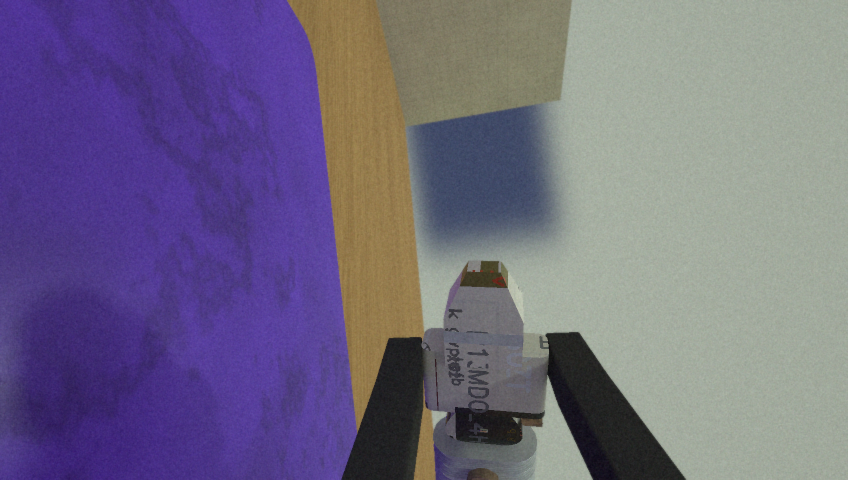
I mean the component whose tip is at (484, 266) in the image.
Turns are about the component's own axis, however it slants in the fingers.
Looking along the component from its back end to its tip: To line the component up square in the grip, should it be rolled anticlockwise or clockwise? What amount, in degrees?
Clockwise, 9°

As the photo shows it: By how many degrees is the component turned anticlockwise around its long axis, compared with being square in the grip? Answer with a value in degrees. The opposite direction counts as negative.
-9
